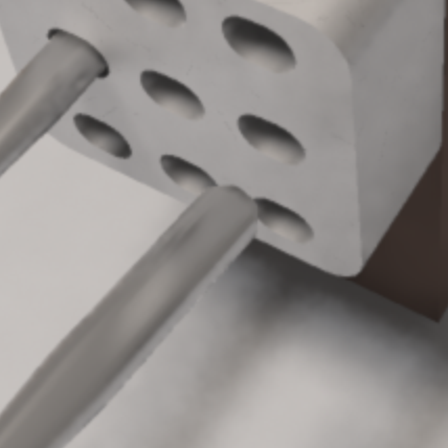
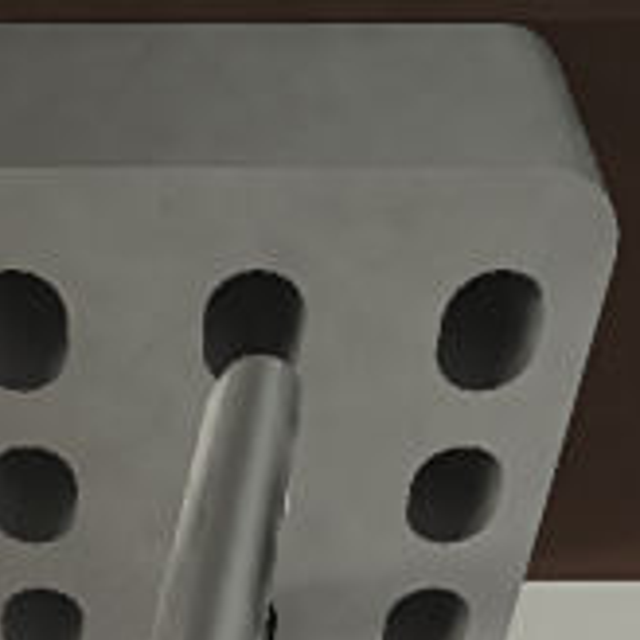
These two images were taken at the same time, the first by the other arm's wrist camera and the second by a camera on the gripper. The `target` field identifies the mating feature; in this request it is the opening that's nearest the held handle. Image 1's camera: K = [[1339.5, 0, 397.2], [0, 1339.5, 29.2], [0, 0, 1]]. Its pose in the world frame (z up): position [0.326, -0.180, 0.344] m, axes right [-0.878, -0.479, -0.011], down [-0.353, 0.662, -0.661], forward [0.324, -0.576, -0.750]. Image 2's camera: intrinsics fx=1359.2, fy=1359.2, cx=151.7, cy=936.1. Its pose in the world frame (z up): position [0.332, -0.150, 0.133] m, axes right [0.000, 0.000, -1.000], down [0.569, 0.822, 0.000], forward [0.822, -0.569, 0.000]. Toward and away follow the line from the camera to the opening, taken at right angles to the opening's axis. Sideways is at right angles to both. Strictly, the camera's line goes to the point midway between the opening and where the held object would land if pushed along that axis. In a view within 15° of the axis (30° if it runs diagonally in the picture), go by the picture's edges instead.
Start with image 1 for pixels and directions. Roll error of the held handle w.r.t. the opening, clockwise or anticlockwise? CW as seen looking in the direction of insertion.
clockwise
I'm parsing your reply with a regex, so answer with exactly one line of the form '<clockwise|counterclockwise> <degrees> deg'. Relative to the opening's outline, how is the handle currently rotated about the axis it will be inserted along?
clockwise 25 deg
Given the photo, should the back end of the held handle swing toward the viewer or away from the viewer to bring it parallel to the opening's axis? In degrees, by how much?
8° away
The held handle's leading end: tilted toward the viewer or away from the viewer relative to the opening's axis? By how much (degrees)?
8° away
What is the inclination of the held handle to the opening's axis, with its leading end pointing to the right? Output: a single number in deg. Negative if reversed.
+5
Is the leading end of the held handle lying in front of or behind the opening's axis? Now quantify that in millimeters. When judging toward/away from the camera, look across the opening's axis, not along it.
2 mm in front
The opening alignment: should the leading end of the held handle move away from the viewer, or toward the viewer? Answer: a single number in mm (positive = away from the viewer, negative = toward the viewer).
+2
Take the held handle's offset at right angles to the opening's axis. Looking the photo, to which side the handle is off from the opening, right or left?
Right
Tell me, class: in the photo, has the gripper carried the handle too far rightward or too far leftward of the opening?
It has carried it too far rightward.
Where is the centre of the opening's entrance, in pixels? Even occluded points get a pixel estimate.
[271, 140]
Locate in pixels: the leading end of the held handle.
[241, 200]
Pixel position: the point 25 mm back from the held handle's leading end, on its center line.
[165, 283]
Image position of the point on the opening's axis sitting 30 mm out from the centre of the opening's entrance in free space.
[189, 249]
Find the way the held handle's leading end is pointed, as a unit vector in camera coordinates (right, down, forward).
[0.49, -0.54, 0.69]
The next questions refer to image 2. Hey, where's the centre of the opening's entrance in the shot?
[253, 332]
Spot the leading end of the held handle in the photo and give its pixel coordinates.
[258, 385]
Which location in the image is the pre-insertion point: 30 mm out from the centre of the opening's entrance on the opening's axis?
[264, 480]
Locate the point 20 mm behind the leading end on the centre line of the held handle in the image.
[236, 492]
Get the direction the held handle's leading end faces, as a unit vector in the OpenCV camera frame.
[0.16, -0.82, 0.55]
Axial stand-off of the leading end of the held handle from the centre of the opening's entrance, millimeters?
16 mm
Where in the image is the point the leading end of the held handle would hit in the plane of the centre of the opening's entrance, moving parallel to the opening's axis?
[252, 312]
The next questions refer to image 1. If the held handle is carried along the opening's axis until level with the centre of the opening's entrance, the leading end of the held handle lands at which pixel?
[282, 144]
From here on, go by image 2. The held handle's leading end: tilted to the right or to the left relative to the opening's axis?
right
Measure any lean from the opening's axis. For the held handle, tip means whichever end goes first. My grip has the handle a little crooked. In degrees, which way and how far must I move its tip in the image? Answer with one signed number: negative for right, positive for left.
10°
